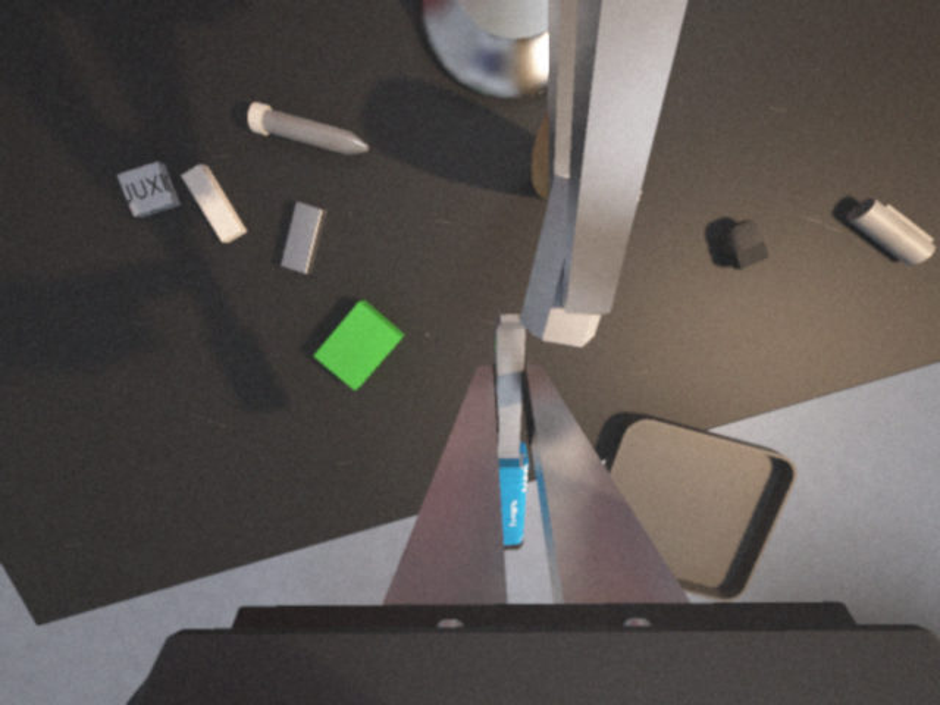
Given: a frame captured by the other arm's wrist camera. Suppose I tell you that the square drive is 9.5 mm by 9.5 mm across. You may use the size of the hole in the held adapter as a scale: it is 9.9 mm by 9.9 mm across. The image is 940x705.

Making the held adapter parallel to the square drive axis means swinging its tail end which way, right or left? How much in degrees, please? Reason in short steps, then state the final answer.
Leading end at (556, 330)
10 mm back along its center line: (565, 299)
If it were straight, that would be at (559, 299)
The difference has a component of 6.2 px right
At about 3.51 px/mm, that's 6.2 / 3.51 = 1.8 mm
Its tail end leans asin(1.8 / 10) = 10° that way, so its leading end points left
=> 10° left
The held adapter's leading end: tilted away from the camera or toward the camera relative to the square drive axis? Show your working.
If it were straight, the held adapter would be seen about 64° from end-on
It's seen about 69° from end-on
Its tail end leans 69 - 64 = 5° away from the camera, so its leading end points toward the camera
=> Toward
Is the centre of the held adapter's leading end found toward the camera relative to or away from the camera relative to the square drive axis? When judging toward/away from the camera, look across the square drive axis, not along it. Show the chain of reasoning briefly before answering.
Leading end at (556, 330), square drive at (510, 318)
Gap along the axis ≈ 2.2 mm
Pushed straight on, it lands at (556, 336)
Its miss has a component of 16.0 px toward the camera
Scale that way ≈ 1.38 px/mm
Offset = 16.0 / 1.38 = 11.6 mm
=> Toward
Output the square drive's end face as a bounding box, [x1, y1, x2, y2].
[497, 313, 523, 323]
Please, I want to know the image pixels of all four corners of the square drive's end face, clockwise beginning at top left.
(497, 313), (520, 313), (523, 323), (498, 323)
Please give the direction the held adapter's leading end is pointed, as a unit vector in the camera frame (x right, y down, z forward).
[-0.17, 0.88, 0.44]
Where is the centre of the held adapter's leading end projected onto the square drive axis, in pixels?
(510, 312)
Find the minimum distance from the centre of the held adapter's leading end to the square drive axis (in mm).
18.8
